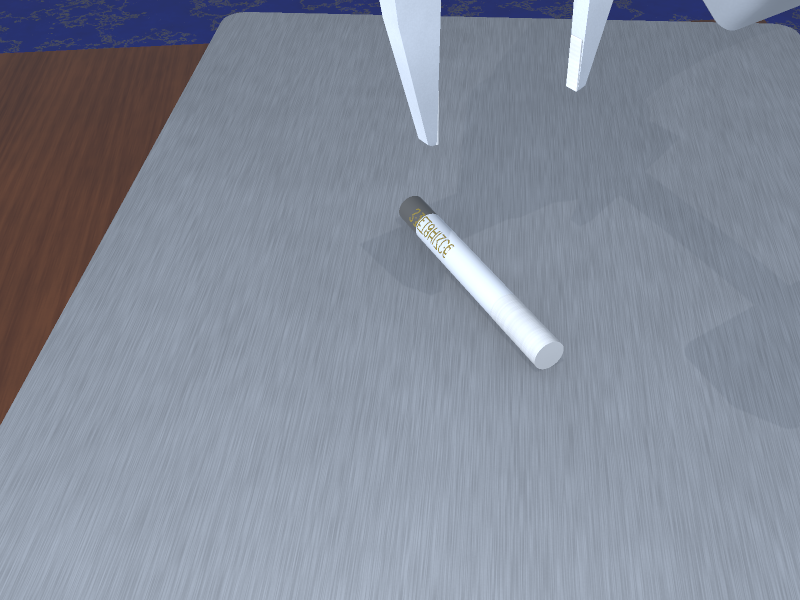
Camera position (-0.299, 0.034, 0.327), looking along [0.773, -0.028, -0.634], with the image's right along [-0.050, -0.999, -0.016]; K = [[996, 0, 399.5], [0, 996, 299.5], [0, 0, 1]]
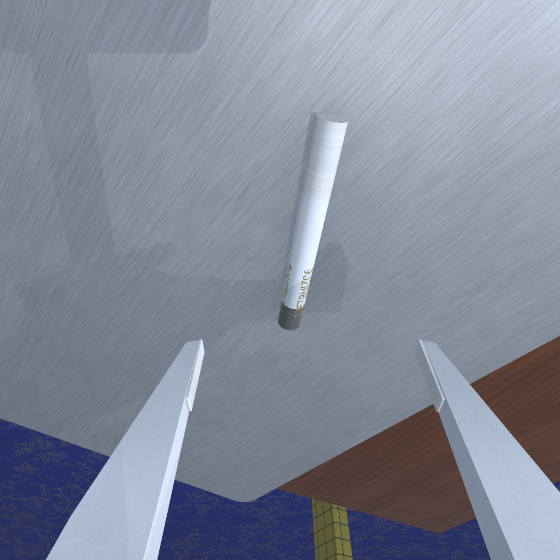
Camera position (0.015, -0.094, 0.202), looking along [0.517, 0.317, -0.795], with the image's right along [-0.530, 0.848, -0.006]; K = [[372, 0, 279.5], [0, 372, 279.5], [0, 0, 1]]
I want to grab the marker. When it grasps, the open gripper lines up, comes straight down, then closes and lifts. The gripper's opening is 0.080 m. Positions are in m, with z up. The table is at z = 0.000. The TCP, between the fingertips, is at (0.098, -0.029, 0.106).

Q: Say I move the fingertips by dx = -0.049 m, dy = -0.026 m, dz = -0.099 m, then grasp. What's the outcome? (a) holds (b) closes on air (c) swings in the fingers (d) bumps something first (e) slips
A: a
